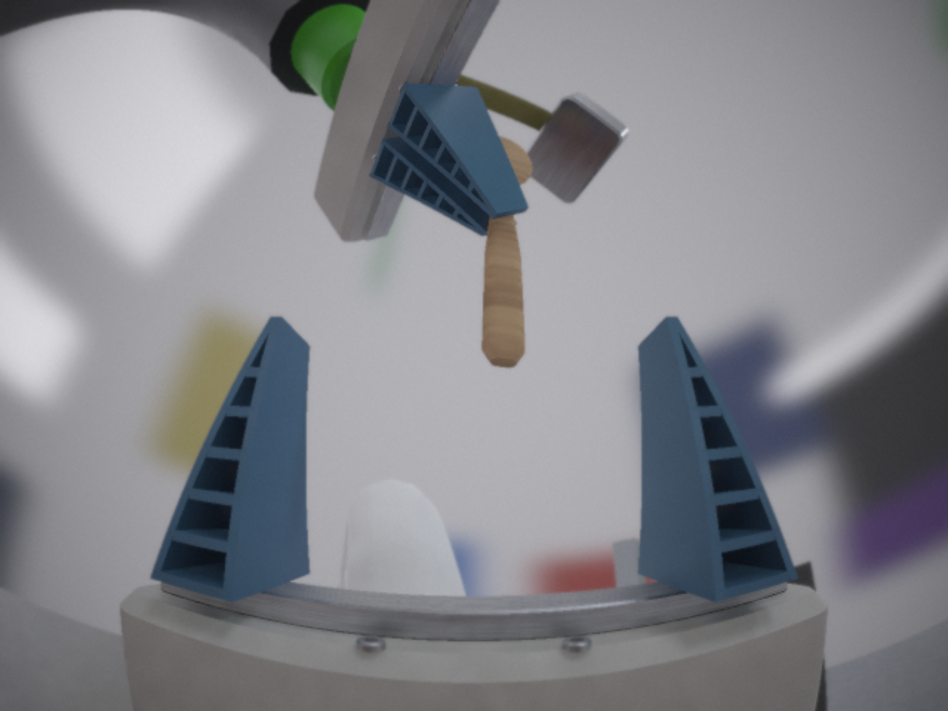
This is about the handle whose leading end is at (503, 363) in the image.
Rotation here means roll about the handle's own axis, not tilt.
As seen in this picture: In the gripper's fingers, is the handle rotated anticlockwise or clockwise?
anticlockwise
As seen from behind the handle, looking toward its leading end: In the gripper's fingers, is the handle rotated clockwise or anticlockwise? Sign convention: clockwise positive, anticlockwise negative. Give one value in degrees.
13.5
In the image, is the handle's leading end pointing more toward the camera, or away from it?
toward
